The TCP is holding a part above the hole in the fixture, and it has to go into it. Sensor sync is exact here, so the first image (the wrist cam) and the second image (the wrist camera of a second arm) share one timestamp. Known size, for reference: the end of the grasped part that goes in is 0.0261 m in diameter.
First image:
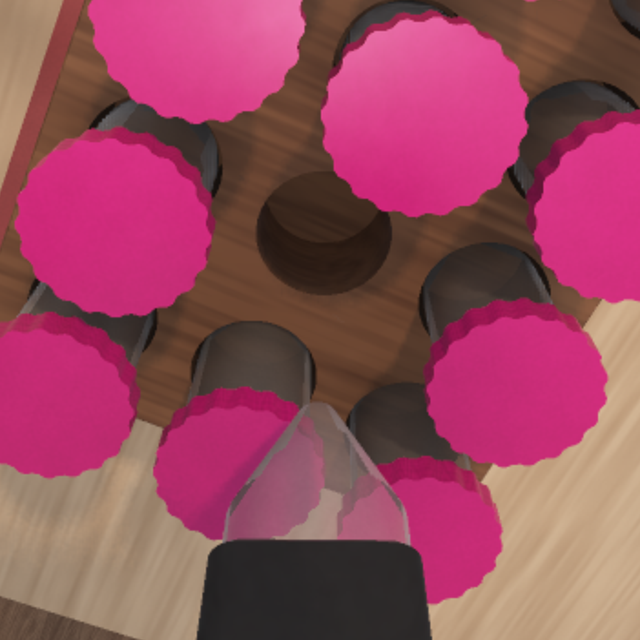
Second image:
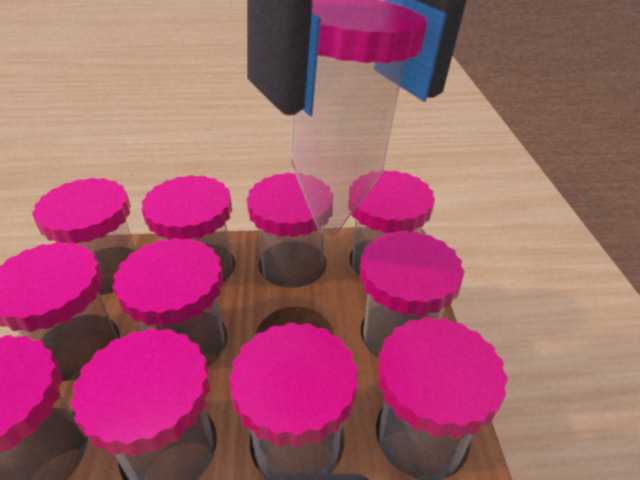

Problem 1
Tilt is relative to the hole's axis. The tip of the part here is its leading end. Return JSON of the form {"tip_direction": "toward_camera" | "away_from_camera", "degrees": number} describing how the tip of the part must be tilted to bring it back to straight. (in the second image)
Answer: {"tip_direction": "away_from_camera", "degrees": 2.8}
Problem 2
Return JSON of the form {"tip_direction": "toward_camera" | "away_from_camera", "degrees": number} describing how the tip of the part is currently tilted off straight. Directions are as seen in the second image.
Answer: {"tip_direction": "toward_camera", "degrees": 2.8}
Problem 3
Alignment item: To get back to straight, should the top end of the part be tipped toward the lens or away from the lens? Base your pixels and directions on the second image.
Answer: The top end should be tipped 2.8° toward the lens.
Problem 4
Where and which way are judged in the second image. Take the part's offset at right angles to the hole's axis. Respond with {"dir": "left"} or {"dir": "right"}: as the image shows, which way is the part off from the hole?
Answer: {"dir": "right"}
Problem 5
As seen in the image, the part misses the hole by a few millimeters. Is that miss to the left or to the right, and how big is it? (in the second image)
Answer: To the right, 12 mm
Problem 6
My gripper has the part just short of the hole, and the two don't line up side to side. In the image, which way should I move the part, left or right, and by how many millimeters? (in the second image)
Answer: Left, 12 mm
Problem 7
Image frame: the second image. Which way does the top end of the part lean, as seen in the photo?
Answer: Right
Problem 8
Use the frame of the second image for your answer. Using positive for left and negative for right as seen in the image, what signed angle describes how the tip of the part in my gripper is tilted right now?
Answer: 4.8°
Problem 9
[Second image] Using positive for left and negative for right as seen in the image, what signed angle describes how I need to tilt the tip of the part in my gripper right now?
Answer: -4.8°
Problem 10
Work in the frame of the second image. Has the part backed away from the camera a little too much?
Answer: Yes
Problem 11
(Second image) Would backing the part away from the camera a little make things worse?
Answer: Yes
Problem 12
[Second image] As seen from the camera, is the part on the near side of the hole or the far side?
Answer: far
